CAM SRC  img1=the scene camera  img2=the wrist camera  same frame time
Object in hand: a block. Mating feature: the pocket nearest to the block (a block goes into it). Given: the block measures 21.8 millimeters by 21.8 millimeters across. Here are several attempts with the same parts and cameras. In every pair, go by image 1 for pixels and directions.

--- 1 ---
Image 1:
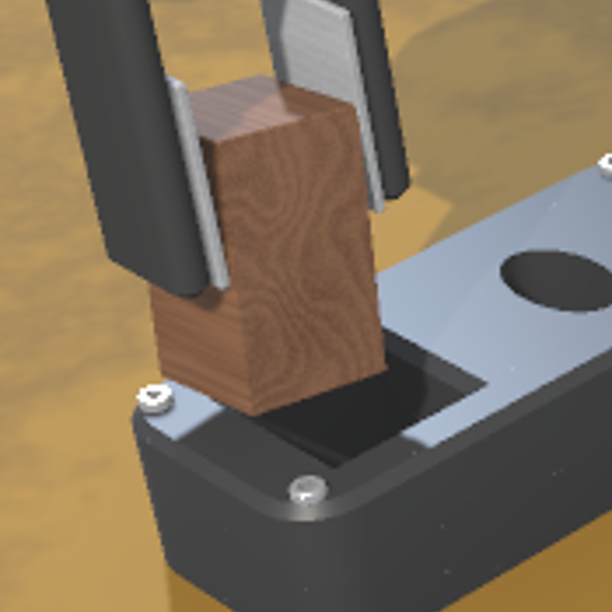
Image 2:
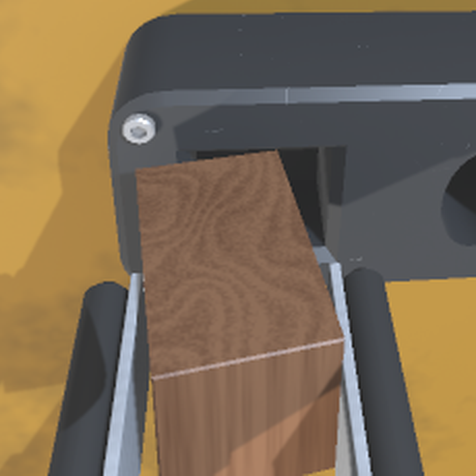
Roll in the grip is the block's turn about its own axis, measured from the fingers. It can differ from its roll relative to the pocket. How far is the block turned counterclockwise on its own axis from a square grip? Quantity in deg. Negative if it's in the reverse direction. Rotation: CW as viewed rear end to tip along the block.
1

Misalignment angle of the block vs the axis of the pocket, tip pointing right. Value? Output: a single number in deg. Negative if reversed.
-4

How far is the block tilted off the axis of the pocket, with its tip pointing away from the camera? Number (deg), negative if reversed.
-10

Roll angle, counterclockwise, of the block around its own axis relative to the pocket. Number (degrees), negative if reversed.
0

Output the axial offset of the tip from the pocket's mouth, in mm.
5.2 mm

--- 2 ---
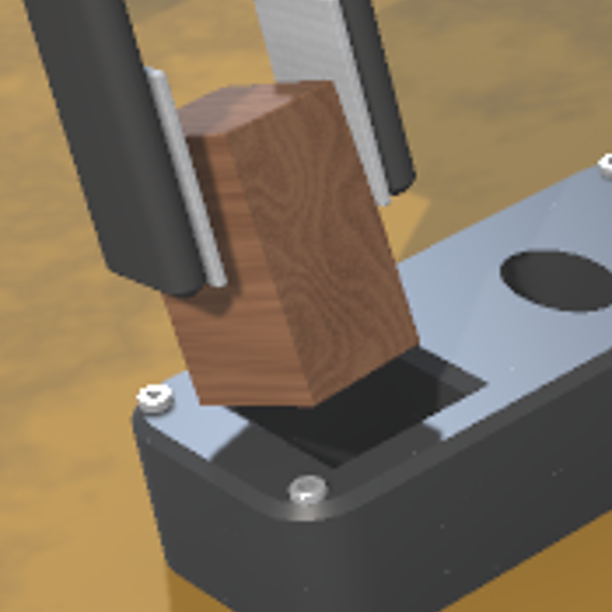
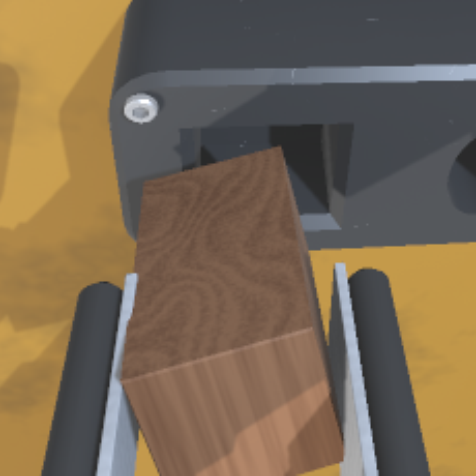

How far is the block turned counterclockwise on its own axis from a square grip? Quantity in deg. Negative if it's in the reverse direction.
14

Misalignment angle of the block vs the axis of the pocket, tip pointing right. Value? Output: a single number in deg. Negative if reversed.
7

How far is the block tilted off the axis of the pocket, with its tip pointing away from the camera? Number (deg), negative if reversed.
-15

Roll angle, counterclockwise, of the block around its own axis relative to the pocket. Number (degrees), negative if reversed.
13

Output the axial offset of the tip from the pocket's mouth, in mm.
6.2 mm

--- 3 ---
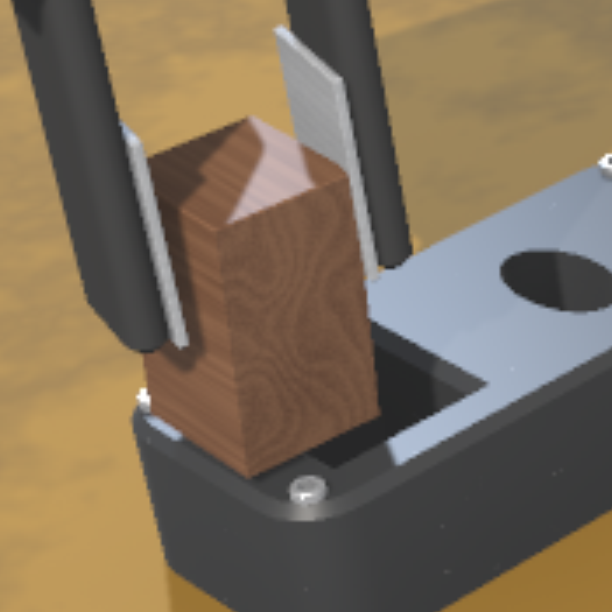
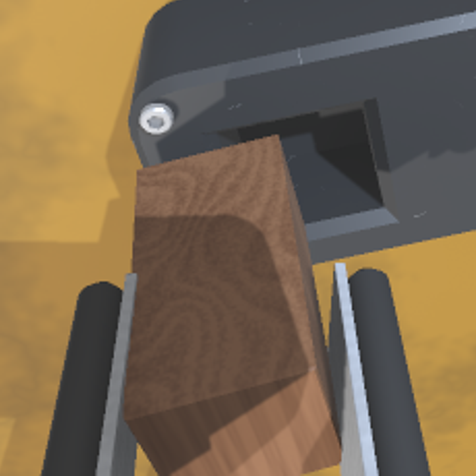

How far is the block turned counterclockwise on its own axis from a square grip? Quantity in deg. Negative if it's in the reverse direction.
13

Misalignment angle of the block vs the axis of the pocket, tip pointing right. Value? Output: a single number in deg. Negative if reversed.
-4

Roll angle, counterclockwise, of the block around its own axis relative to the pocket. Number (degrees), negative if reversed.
0

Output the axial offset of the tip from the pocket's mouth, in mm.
1.9 mm

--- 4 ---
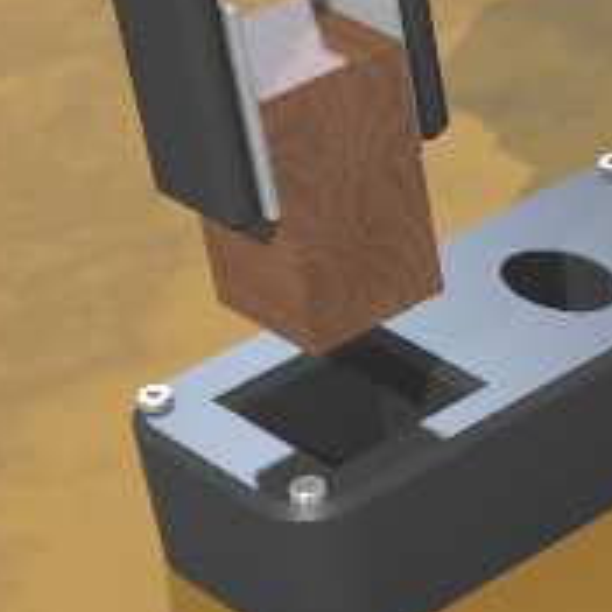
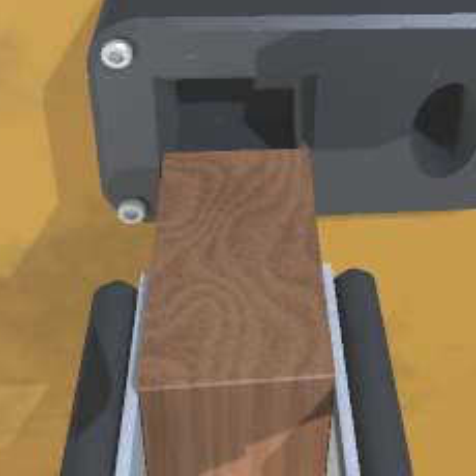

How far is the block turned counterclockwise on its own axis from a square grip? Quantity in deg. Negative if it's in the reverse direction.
0

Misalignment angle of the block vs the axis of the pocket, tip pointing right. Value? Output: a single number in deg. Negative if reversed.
0

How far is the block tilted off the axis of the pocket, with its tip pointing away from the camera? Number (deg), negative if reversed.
0

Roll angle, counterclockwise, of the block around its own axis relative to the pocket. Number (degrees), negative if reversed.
0

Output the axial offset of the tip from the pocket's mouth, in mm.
15.2 mm
